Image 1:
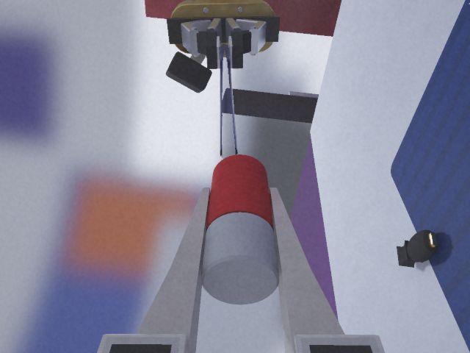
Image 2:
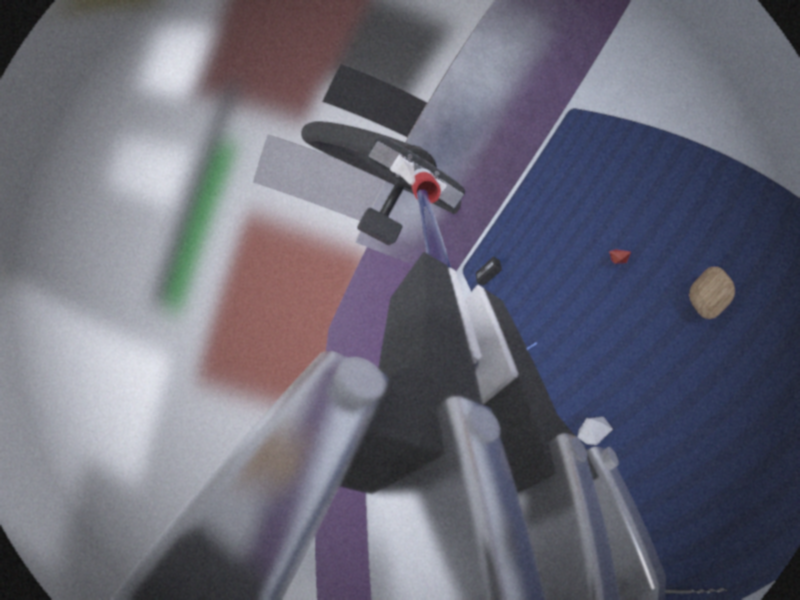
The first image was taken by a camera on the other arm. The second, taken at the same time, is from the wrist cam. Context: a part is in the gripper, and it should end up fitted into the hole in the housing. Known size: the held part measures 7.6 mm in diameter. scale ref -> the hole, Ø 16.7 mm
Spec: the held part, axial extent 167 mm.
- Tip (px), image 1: [228, 153]
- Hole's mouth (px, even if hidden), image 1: [239, 177]
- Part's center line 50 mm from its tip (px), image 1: [226, 105]
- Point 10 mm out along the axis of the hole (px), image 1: [239, 163]
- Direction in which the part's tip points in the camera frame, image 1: [0.04, 0.58, -0.81]
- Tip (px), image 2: [422, 194]
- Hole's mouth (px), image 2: [427, 191]
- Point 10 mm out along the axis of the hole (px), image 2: [428, 194]
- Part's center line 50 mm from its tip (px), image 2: [426, 212]
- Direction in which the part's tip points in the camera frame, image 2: [0.00, -0.55, 0.84]
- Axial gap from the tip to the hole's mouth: 14.1 mm
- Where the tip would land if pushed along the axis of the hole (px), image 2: [420, 190]
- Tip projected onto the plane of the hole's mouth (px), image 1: [227, 172]
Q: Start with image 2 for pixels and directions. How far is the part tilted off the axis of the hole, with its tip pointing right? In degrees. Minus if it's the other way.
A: 2
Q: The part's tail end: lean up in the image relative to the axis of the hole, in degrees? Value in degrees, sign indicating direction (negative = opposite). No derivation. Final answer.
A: 2
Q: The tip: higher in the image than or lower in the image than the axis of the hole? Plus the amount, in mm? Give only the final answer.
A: Higher, 0.4 mm
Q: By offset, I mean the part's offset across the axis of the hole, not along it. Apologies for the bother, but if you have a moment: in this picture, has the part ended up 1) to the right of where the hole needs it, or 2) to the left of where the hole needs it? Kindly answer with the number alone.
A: 2
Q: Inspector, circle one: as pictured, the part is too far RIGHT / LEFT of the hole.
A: Left
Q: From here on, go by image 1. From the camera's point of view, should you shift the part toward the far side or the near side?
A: The far side
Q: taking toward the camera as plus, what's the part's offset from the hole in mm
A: +2.3 mm
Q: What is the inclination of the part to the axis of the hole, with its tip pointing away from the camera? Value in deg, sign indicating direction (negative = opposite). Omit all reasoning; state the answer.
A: -1
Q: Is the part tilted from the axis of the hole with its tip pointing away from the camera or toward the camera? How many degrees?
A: Toward, 1°
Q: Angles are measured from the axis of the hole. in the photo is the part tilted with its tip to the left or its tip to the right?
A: right
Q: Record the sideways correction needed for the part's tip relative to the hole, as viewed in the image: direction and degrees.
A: Left, 3°
